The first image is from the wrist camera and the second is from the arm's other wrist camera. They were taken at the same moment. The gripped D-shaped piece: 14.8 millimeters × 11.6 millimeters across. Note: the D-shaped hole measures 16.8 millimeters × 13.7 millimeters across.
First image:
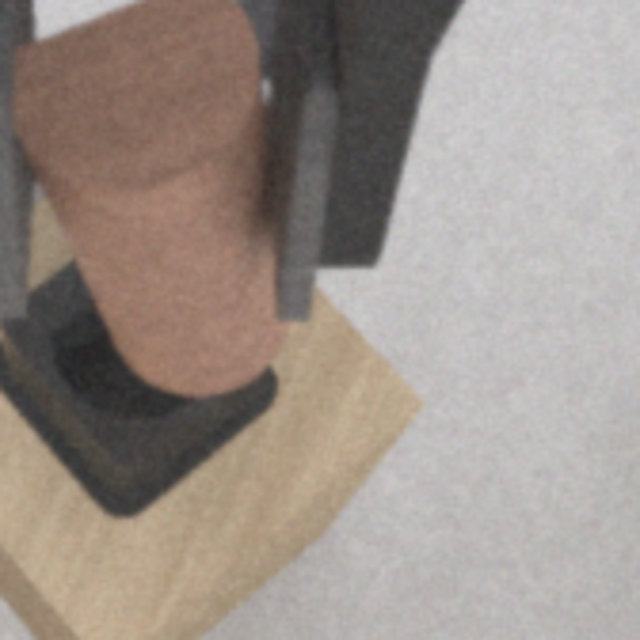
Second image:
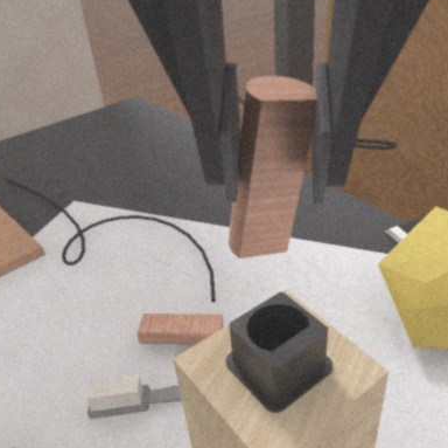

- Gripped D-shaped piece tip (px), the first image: x=200, y=308
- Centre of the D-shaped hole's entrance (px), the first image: x=136, y=333
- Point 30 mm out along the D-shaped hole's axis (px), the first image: x=146, y=218
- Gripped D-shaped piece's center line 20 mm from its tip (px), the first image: x=171, y=209
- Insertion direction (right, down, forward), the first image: [-0.02, 0.27, 0.96]
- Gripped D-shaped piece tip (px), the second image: x=258, y=244
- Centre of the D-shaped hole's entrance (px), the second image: x=278, y=326
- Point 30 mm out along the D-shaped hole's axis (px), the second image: x=276, y=236
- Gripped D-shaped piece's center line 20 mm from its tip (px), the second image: x=269, y=175
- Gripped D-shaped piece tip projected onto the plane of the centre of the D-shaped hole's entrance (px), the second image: x=261, y=312
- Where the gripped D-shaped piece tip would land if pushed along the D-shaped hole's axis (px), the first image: x=184, y=386

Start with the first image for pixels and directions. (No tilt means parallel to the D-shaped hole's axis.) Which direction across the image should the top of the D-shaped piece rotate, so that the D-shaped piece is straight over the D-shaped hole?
Right

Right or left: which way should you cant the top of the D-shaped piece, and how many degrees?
Right, 10 degrees

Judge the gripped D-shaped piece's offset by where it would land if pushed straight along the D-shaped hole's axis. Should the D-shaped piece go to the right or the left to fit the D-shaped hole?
It should go to the left.

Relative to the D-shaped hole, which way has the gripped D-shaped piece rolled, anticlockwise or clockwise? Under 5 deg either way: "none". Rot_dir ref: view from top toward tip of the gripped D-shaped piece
Clockwise

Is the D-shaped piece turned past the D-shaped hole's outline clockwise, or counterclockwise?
clockwise

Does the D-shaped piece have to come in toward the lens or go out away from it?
out

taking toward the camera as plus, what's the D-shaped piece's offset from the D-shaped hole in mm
+4.6 mm

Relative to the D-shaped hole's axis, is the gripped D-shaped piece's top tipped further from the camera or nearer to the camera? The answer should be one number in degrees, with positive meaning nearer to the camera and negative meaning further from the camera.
0
